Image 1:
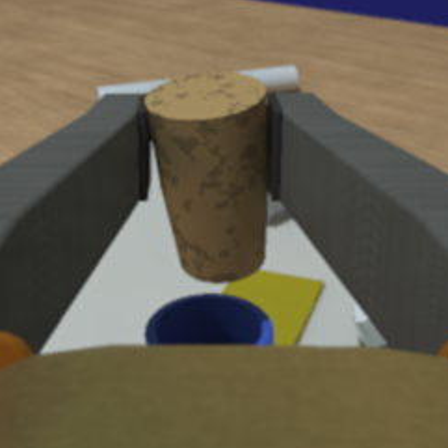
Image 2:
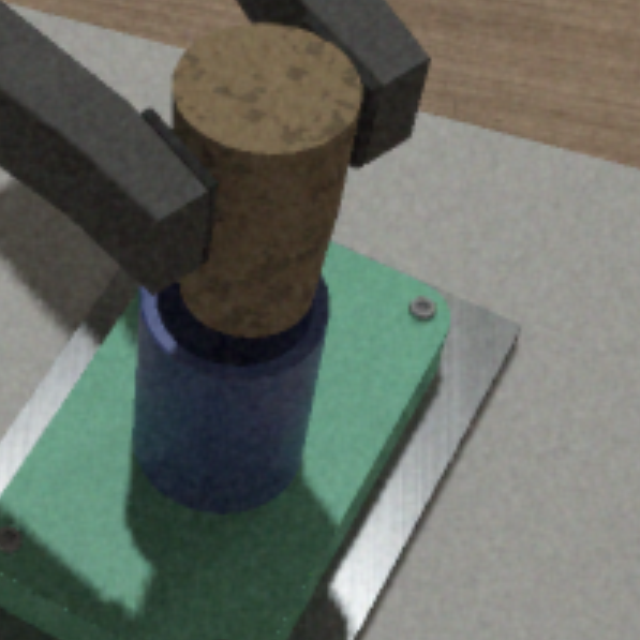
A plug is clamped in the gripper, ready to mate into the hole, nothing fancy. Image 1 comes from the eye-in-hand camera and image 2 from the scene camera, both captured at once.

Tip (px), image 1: x=222, y=256
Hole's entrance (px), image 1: x=208, y=327
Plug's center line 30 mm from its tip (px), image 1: x=209, y=133
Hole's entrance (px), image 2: x=234, y=298
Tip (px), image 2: x=246, y=285
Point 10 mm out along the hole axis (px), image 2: x=239, y=260
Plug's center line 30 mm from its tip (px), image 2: x=261, y=134
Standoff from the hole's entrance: 13.7 mm
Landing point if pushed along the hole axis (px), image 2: x=239, y=338
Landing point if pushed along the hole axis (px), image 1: x=224, y=311

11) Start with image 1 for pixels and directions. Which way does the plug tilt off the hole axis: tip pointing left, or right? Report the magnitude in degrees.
Right, 3.7°

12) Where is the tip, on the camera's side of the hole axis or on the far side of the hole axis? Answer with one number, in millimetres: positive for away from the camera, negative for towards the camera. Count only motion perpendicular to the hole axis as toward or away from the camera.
6.0

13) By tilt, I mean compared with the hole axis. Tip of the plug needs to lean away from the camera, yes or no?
No

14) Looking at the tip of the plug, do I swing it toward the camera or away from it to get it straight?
Toward

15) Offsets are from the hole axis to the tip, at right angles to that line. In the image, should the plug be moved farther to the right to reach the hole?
No

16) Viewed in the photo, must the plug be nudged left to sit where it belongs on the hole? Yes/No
Yes

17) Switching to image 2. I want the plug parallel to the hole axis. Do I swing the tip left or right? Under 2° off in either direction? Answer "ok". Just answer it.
ok
